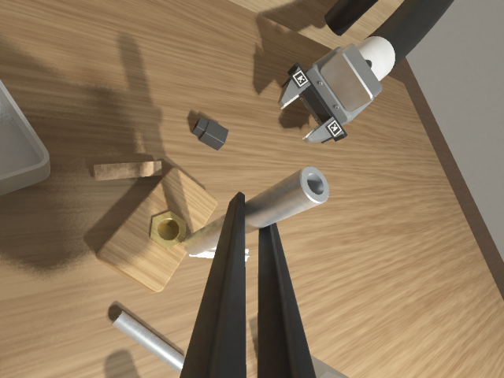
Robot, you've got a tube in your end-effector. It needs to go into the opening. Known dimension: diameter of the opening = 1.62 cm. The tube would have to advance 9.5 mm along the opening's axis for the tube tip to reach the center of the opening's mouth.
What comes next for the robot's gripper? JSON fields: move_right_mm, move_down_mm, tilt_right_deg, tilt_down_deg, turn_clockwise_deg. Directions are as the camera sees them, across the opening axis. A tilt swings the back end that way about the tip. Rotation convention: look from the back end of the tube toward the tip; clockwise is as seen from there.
{"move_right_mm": -17.3, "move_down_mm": -11.4, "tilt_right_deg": 0, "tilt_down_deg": 0, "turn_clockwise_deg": 0}

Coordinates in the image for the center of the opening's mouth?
(169, 229)

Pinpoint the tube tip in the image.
(194, 244)

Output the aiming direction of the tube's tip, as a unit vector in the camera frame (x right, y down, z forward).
[-0.55, 0.35, 0.76]

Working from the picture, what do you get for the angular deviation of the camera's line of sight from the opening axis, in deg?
21°

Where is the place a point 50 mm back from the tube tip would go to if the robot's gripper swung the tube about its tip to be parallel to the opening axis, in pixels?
(225, 228)

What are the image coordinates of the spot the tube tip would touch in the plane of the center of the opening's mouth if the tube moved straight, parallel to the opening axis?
(189, 246)
